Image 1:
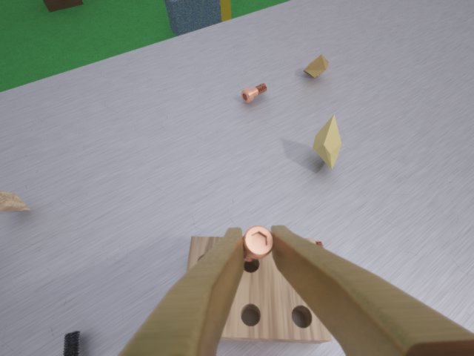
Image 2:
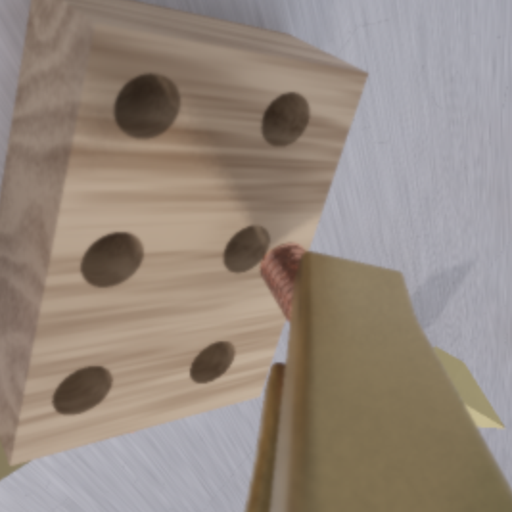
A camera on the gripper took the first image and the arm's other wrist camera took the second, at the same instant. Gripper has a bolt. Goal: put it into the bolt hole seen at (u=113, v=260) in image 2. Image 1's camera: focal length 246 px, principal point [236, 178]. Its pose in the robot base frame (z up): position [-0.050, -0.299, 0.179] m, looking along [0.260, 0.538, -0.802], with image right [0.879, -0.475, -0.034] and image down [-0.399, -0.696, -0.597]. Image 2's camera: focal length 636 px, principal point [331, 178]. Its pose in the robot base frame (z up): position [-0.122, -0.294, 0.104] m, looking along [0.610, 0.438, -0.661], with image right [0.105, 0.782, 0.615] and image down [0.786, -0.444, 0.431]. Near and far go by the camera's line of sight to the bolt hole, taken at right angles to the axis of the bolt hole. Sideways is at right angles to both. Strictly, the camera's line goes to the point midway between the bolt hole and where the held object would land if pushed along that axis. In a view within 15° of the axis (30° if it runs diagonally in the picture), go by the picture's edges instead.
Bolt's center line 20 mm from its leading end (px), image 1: [254, 246]
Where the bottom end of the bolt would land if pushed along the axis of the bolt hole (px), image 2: [264, 244]
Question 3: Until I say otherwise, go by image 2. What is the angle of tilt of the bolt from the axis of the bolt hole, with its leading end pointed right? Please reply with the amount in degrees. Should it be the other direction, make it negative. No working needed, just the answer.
+12
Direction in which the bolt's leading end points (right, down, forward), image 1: [-0.12, 0.48, 0.87]
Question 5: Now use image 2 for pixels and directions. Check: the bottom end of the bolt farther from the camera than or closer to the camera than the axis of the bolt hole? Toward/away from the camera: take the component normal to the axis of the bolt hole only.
Farther
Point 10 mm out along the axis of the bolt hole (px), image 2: [133, 287]
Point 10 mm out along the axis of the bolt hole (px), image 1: [250, 312]
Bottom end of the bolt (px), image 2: [282, 261]
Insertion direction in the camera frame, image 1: [0.03, 0.60, 0.80]
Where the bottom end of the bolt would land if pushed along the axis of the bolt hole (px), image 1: [249, 257]
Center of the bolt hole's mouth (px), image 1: [250, 314]
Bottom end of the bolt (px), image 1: [249, 253]
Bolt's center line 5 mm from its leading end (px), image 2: [291, 275]
